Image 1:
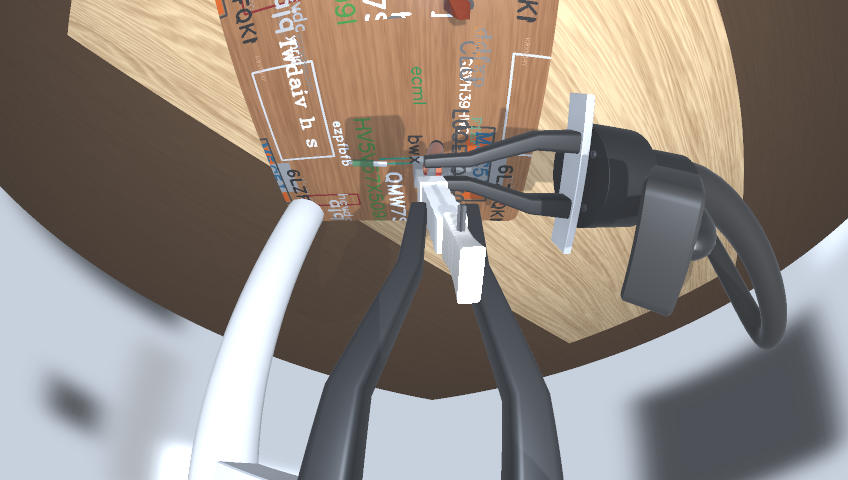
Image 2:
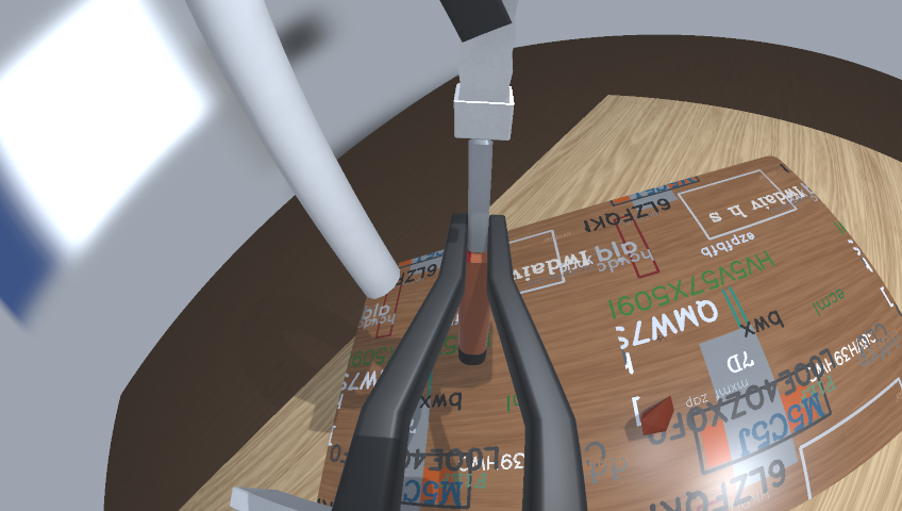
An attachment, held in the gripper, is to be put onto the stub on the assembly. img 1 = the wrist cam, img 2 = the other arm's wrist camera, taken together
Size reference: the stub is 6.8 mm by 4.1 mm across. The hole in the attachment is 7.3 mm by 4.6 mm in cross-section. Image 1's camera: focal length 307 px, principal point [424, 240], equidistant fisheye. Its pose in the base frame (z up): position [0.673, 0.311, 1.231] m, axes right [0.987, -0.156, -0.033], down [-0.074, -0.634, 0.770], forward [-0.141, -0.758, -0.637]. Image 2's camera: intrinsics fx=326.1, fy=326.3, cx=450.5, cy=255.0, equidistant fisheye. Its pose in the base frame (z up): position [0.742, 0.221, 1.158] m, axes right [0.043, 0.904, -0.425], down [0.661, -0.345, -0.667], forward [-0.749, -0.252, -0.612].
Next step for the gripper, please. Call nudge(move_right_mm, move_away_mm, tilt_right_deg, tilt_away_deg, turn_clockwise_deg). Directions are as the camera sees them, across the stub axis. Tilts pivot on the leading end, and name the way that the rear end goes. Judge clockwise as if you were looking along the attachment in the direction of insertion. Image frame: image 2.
nudge(-0.4, 1.1, -1, 11, 0)
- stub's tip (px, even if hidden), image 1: [428, 189]
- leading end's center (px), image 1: [430, 191]
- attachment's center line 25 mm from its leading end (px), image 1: [439, 209]
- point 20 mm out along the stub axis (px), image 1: [425, 204]
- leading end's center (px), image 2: [482, 128]
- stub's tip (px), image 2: [480, 138]
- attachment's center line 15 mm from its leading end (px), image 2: [484, 77]
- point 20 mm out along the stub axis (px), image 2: [481, 68]
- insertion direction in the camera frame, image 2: [0.02, 0.74, 0.68]
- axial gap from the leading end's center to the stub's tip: 3.5 mm
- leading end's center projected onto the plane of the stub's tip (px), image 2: [482, 139]
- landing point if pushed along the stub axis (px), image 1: [430, 189]
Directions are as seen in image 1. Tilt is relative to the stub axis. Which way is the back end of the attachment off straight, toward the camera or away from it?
Toward the camera, by 3°.
